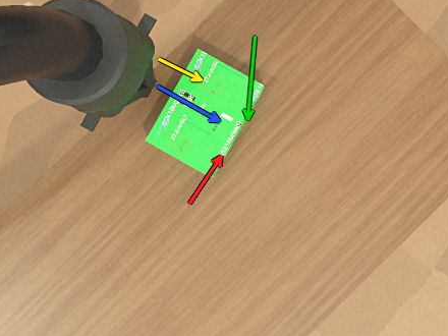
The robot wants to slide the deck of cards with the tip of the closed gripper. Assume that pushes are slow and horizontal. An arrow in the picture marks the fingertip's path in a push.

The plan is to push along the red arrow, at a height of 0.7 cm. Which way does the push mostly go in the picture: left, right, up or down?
up

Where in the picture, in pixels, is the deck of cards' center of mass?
(205, 113)

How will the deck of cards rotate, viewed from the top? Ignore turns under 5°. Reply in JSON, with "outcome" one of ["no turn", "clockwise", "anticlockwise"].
{"outcome": "anticlockwise"}
